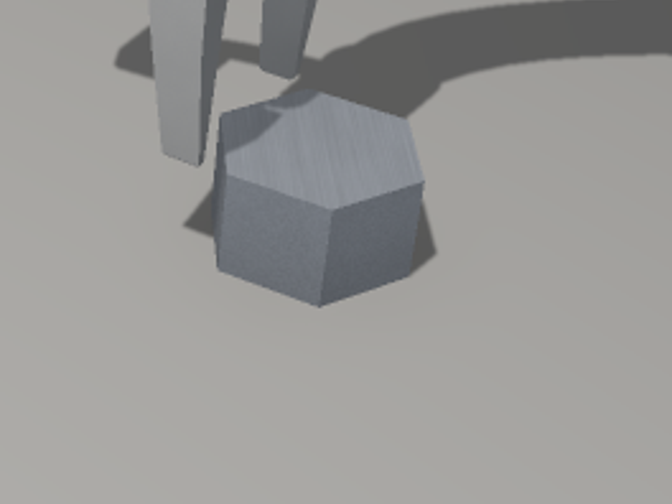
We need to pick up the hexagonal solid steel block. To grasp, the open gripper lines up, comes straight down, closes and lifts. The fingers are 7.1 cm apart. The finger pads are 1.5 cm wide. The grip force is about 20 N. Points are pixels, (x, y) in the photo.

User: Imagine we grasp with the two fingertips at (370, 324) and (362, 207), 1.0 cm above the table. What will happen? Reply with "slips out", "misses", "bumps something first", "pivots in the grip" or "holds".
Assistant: bumps something first
